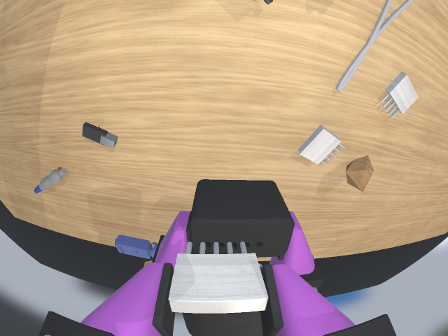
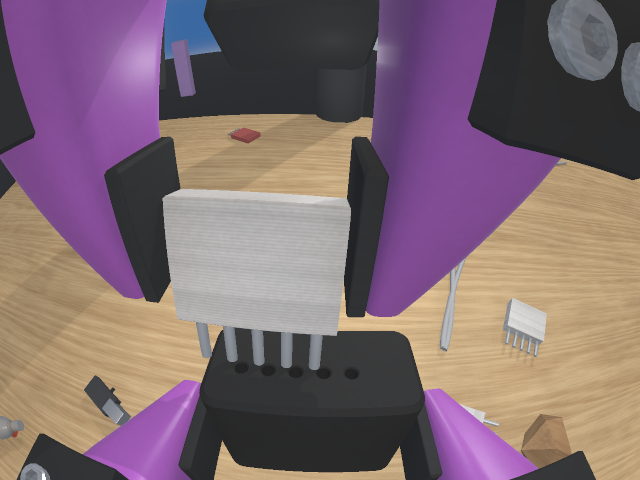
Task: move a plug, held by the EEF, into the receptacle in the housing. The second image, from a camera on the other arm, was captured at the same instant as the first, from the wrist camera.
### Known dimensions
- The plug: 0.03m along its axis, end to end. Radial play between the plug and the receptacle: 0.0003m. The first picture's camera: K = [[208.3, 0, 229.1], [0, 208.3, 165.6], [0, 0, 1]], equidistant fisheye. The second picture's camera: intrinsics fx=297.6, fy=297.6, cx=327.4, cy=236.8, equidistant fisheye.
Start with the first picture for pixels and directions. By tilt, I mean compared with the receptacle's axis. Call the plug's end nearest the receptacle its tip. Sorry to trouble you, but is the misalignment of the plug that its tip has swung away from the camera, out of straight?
Yes

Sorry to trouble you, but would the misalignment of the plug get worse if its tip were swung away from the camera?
Yes

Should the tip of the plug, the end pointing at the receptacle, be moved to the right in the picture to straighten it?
Yes

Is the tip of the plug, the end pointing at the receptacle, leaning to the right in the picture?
No

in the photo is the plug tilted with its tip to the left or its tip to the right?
left

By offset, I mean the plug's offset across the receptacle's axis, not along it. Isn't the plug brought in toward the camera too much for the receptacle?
Yes

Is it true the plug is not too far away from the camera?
Yes

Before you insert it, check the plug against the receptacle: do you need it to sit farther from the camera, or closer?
Farther

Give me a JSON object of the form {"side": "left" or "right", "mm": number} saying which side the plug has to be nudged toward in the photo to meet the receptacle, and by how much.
{"side": "right", "mm": 6.8}

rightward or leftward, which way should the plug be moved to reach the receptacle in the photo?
rightward
